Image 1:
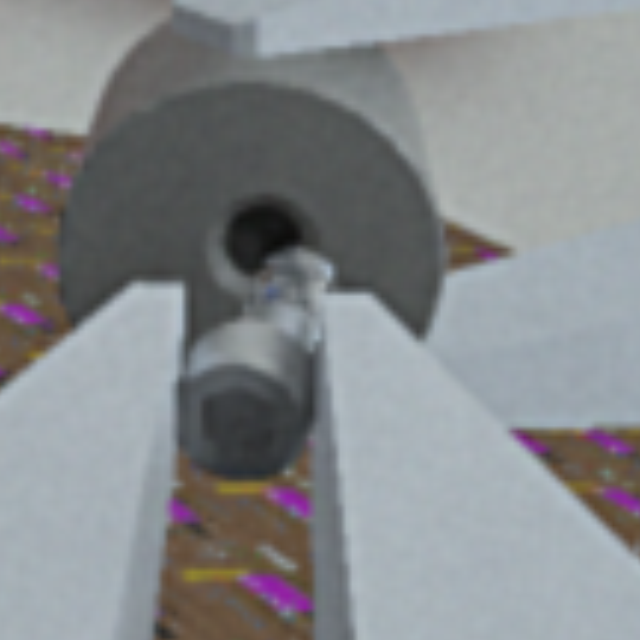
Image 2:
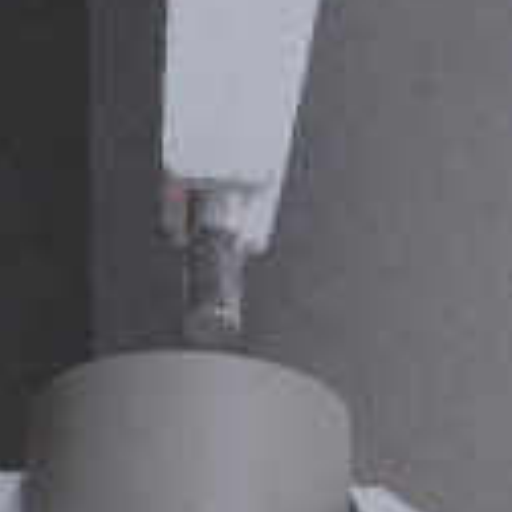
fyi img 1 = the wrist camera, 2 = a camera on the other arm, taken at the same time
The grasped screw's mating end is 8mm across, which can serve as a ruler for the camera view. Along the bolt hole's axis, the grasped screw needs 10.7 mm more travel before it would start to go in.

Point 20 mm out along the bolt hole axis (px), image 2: [210, 279]
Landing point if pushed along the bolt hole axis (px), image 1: [296, 247]
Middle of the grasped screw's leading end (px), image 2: [210, 329]
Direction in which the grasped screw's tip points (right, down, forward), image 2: [-0.06, 0.86, -0.50]
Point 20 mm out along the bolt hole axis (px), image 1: [260, 321]
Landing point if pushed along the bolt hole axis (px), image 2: [207, 404]
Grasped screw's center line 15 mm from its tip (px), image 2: [213, 240]
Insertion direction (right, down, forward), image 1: [0.07, -0.35, 0.93]
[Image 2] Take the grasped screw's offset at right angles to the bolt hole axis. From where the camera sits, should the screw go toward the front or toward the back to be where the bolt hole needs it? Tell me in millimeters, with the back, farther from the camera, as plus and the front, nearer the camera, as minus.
+3.4 mm
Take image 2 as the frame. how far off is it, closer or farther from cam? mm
closer, 3.4 mm
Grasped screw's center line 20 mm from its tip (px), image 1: [262, 363]
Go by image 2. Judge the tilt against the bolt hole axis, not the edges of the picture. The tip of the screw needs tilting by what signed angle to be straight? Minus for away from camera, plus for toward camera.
-9°
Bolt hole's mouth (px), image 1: [263, 248]
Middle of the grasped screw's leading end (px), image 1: [296, 284]
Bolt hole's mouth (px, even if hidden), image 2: [204, 414]
